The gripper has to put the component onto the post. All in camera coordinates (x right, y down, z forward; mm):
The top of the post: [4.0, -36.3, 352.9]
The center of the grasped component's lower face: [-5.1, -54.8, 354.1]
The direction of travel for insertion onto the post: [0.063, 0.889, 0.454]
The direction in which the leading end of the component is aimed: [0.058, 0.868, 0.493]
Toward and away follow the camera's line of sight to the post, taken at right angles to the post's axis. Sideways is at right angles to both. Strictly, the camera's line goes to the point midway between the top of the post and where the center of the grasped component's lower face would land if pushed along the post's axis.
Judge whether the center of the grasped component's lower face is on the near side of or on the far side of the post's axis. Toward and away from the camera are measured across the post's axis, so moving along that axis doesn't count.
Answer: far side

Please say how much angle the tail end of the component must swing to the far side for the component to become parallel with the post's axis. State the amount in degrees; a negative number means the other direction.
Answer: 3

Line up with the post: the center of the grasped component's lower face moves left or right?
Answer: right
